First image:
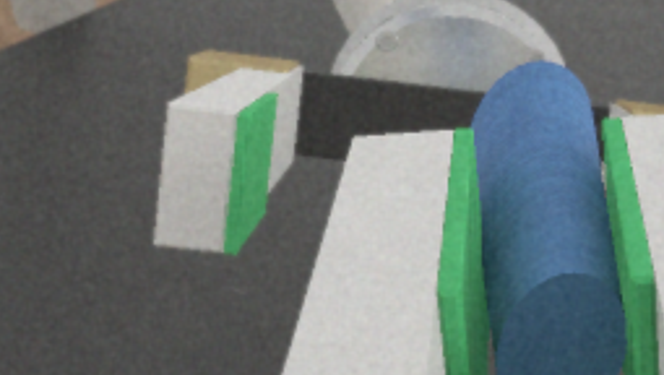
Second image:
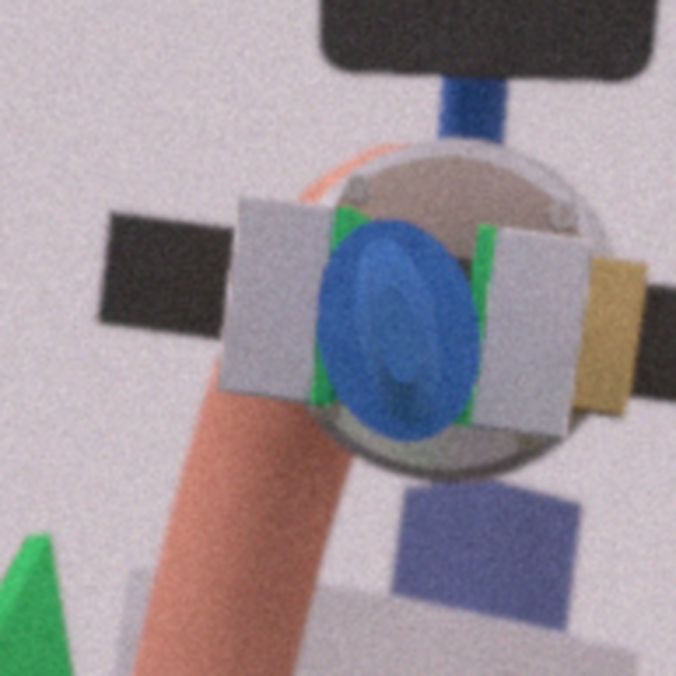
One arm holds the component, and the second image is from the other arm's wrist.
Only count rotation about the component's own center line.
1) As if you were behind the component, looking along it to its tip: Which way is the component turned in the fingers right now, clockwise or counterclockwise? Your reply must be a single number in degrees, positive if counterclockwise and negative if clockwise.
-19
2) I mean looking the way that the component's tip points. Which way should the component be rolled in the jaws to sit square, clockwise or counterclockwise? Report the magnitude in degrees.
19° counterclockwise
